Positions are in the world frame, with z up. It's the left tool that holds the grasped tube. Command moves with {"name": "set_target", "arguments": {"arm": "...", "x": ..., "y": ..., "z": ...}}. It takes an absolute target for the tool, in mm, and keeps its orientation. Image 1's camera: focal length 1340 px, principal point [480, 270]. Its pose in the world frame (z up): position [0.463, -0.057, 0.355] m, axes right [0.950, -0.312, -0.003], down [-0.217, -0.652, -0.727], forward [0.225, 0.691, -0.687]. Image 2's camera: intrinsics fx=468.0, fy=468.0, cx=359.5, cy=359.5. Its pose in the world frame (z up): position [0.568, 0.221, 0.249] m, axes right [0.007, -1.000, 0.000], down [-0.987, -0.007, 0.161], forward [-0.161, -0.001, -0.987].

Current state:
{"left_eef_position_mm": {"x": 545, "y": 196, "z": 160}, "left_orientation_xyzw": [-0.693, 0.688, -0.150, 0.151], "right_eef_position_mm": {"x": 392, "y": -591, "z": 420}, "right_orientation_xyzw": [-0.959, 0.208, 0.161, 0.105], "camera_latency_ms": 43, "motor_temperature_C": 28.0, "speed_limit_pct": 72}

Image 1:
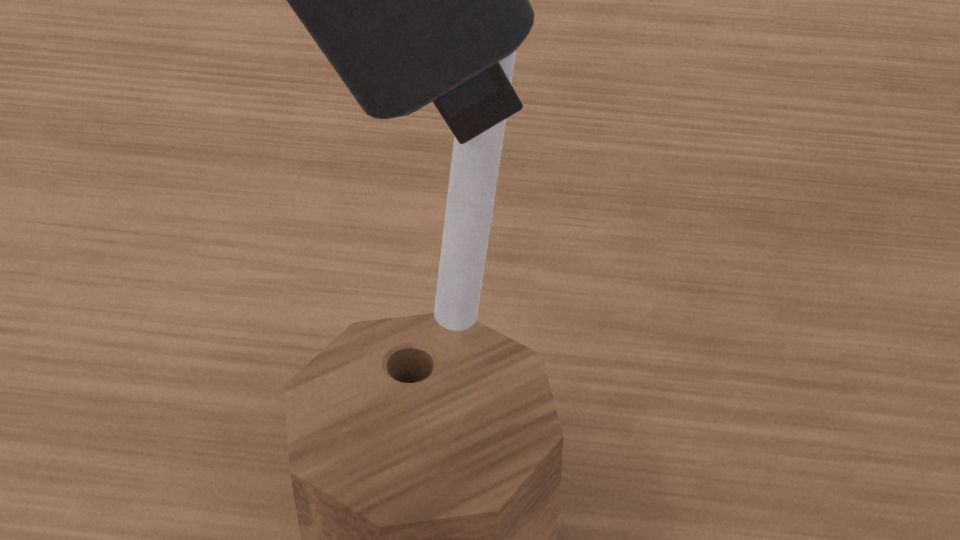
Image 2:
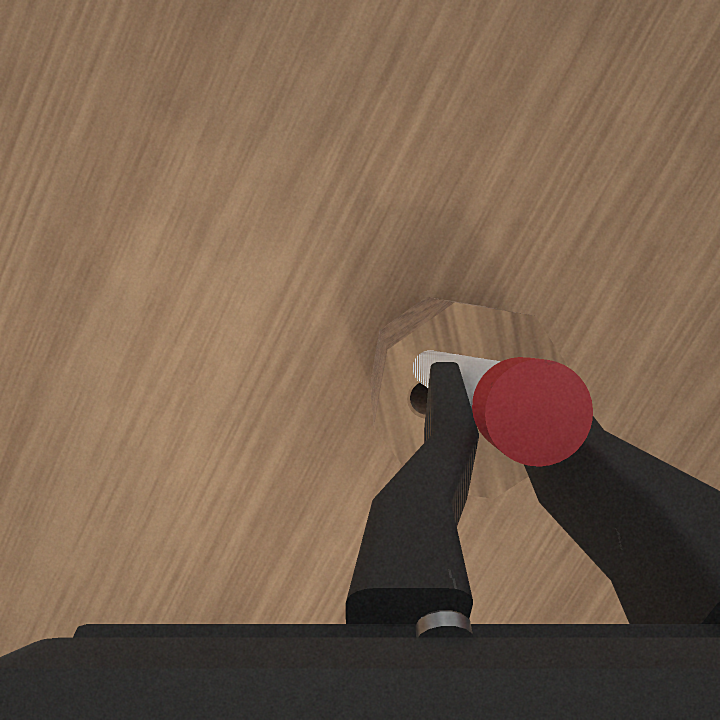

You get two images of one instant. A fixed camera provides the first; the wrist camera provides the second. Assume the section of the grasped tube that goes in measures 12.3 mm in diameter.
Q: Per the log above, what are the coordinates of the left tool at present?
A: {"x": 545, "y": 196, "z": 160}
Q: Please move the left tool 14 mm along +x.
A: {"name": "set_target", "arguments": {"arm": "left", "x": 559, "y": 196, "z": 160}}
